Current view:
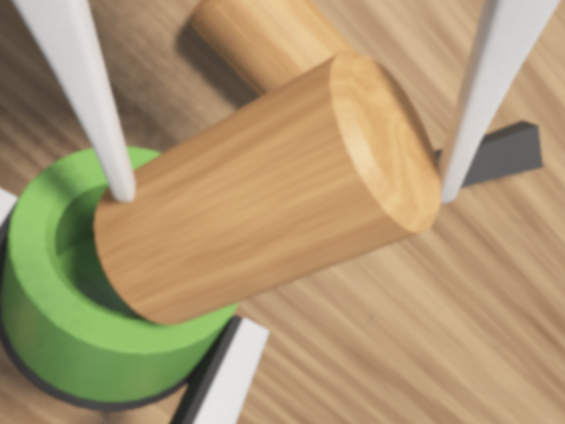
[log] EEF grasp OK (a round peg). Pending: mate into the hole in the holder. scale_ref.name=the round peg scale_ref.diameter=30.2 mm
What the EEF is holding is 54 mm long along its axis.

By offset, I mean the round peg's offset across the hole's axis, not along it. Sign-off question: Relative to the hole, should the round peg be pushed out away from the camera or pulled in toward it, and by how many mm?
Out away from the camera, 6.4 mm
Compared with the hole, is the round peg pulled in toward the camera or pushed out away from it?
Pulled in
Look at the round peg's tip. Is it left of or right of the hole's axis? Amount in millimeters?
3.4 mm right
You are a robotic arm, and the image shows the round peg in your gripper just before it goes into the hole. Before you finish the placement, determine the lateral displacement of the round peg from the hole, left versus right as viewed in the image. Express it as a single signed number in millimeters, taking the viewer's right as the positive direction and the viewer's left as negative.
+3.4 mm
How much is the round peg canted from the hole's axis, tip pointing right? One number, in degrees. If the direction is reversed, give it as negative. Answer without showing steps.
-30
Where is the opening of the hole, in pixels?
(137, 239)
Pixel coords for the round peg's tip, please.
(151, 251)
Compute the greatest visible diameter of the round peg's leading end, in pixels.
136
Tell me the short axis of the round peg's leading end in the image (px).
92
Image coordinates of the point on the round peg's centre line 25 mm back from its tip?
(250, 204)
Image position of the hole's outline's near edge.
(109, 304)
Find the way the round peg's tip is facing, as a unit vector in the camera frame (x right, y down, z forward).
[-0.78, 0.35, 0.52]
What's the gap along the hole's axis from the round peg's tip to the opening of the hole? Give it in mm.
7.7 mm
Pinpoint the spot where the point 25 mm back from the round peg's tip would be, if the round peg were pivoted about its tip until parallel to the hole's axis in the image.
(185, 174)
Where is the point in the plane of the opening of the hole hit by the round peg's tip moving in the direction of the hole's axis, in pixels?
(142, 270)
